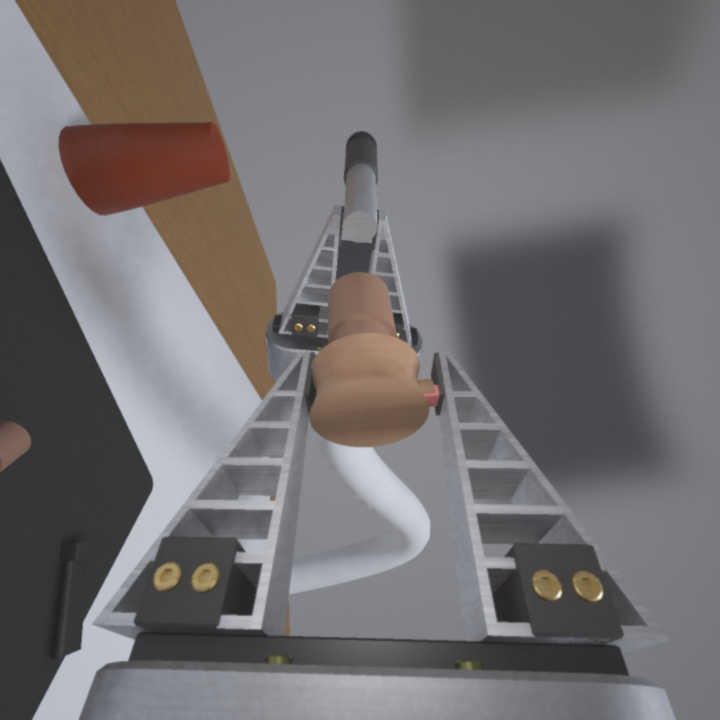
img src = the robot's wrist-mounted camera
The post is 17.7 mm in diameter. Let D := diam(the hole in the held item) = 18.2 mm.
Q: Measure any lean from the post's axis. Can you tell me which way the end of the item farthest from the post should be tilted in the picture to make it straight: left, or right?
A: Left
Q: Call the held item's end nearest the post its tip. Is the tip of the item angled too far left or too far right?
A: Too far left
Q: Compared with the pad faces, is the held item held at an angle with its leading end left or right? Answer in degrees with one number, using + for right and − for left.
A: -5
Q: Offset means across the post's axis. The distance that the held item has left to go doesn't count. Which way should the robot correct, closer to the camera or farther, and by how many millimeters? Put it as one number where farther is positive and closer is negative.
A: +2.0 mm
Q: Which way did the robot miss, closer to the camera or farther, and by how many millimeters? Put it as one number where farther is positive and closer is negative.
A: -2.0 mm
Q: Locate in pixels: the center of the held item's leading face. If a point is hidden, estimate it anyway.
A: (358, 297)
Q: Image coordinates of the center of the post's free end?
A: (360, 227)
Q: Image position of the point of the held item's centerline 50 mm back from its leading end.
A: (367, 394)
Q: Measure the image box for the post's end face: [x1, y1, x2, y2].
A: [342, 211, 377, 242]
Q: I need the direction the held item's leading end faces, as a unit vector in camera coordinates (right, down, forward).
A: [-0.06, -0.74, 0.67]
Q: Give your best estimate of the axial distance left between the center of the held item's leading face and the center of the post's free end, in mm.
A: 58.8 mm
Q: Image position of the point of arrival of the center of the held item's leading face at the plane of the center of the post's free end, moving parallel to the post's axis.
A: (359, 223)
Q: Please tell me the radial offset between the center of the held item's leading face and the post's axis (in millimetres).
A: 2.0 mm
